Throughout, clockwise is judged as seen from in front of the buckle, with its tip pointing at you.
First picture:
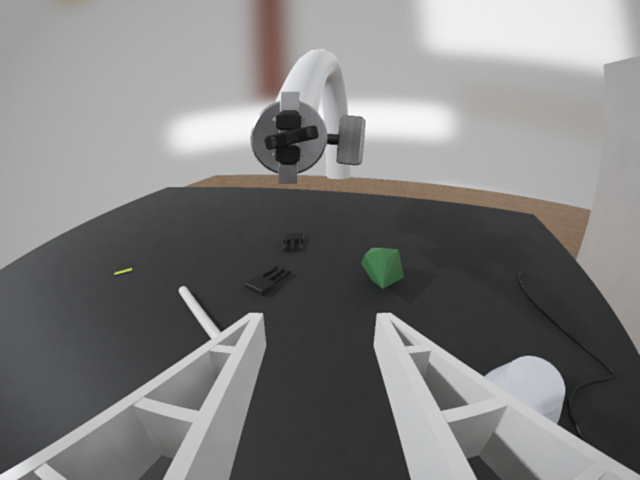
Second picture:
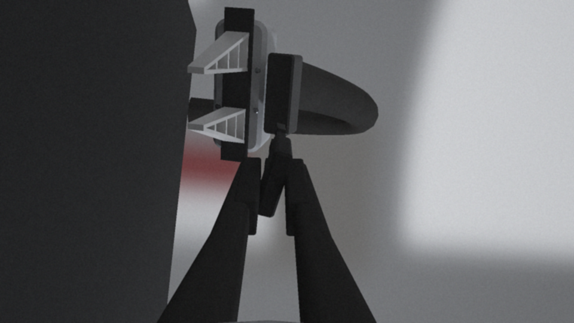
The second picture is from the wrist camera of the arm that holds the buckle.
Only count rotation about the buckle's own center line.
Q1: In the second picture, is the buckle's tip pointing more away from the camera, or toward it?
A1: away
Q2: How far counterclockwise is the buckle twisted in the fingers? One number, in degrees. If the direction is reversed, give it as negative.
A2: 14
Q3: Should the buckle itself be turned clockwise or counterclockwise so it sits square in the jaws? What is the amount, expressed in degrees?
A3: clockwise, 14°
